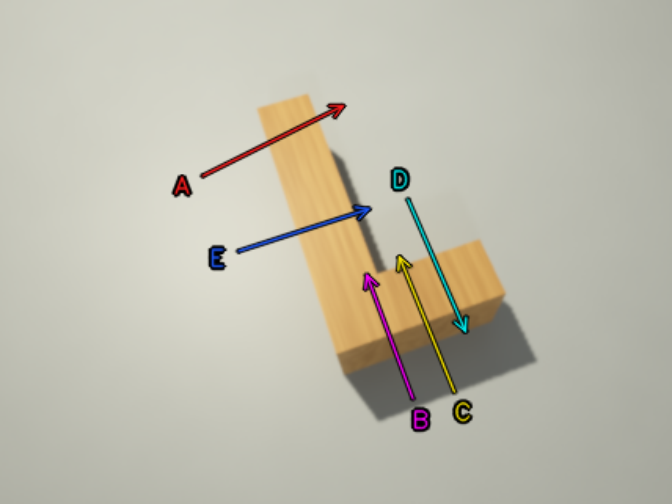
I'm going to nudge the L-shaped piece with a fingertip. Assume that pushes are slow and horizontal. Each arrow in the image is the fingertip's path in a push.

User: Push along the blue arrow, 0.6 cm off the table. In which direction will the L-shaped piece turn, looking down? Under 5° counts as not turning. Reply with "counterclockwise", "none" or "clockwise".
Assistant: clockwise
